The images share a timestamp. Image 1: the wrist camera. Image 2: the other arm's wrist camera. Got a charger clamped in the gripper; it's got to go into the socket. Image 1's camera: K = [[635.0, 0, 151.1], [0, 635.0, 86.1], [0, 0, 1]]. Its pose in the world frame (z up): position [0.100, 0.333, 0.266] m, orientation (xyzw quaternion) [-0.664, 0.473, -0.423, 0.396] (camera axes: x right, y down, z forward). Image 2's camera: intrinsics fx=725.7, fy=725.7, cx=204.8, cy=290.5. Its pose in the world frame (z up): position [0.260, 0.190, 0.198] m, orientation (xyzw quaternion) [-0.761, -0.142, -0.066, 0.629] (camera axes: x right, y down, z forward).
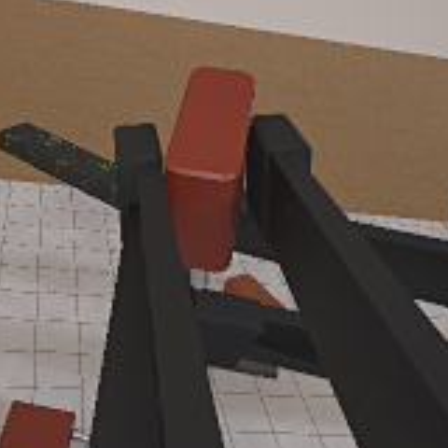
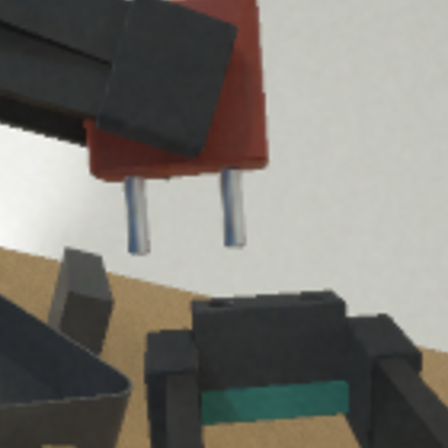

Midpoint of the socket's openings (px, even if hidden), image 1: (189,229)
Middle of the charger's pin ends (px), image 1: (205,251)
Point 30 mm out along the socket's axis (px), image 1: (210,156)
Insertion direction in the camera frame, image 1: [-0.15, 0.76, 0.63]
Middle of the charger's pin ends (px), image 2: (187,251)
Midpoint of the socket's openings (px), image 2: (265,299)
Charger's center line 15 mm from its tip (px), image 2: (181,175)
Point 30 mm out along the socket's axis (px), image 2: (259,150)
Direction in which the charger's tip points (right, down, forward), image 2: [0.07, 1.00, 0.04]
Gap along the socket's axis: 11.3 mm
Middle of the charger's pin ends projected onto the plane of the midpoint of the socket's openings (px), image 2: (190,307)
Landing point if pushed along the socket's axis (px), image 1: (196,276)
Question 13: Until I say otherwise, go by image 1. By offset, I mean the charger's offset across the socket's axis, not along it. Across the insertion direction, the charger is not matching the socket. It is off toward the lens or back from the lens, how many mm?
Toward the lens, 14.5 mm.
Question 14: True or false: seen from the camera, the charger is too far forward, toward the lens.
True
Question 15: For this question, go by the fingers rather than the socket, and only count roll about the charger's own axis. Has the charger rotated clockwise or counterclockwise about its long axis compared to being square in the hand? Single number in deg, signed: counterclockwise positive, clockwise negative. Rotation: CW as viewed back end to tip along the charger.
-18
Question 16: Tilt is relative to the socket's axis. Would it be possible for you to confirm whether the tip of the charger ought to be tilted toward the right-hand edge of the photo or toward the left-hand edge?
It ought to be tilted toward the left-hand edge.
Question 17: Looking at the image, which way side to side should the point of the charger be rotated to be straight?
Left
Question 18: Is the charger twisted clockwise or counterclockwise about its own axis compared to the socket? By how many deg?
Clockwise, 10 degrees
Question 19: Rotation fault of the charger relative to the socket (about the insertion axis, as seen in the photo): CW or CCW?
CW
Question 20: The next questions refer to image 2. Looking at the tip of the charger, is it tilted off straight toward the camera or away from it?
Toward
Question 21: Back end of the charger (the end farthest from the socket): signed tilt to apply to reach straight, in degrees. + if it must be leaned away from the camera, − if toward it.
-9°
